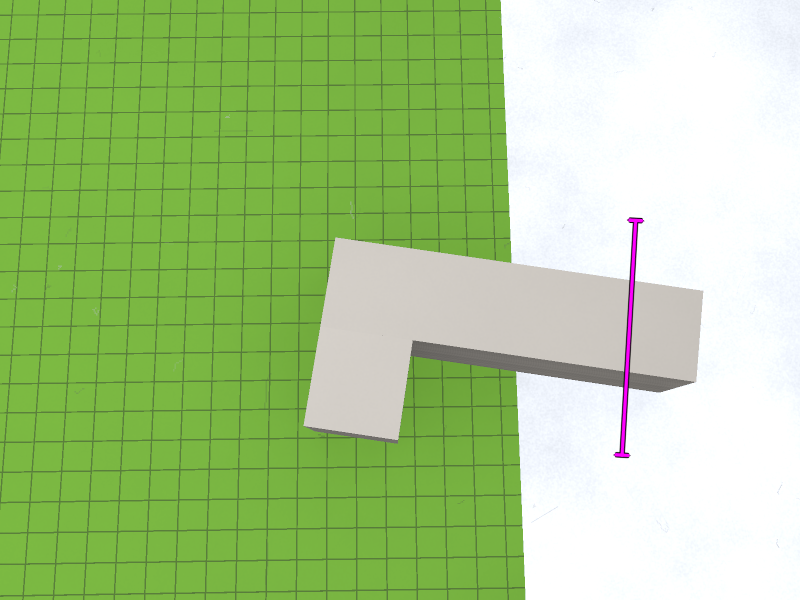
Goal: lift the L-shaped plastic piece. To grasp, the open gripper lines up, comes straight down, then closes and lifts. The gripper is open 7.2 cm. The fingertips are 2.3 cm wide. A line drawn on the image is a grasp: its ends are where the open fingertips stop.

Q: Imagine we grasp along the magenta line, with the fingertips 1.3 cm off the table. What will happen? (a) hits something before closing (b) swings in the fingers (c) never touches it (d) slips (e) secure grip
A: e
